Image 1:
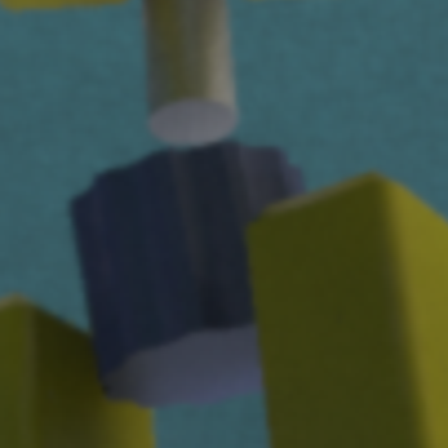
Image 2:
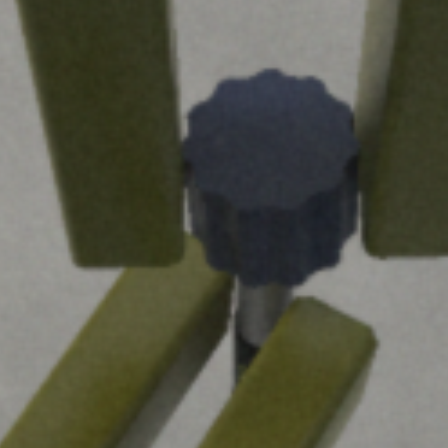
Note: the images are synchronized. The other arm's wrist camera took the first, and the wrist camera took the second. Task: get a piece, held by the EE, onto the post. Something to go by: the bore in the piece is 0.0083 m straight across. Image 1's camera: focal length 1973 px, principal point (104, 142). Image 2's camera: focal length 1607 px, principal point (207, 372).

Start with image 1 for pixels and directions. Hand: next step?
Swing the piece's tail end 7 deg left and 7 deg toward the camera, pivoting on its leading end. Move the piece 1.3 mm right and 1.0 mm away from the camera. Then guide it straight on.
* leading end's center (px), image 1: (184, 192)
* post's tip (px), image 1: (193, 122)
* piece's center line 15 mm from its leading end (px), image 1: (216, 353)
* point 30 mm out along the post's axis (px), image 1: (217, 433)
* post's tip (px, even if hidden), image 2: (267, 235)
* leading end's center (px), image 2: (273, 219)
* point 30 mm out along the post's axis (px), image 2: (271, 119)
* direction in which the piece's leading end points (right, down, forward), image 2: [0.07, 0.49, 0.87]
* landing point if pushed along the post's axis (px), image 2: (272, 245)
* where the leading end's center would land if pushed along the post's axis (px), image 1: (178, 117)
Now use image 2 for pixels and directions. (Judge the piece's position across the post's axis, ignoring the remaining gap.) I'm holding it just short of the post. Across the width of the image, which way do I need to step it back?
To the left.
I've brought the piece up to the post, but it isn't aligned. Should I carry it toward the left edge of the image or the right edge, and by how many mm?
The left edge, 0.7 mm
